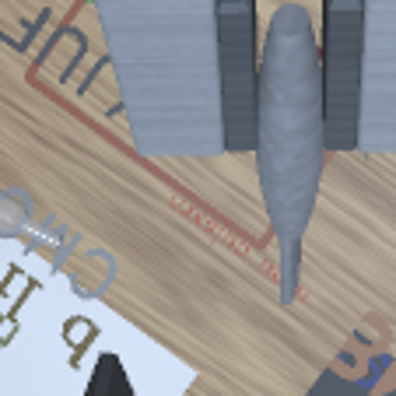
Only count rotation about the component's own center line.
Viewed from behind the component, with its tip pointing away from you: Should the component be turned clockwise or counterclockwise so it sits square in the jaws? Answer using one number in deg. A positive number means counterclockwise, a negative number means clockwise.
14.2
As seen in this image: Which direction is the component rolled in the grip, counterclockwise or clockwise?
clockwise
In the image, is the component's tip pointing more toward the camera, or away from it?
away
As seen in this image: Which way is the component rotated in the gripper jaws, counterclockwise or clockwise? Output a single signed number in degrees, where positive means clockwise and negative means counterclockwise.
14.2
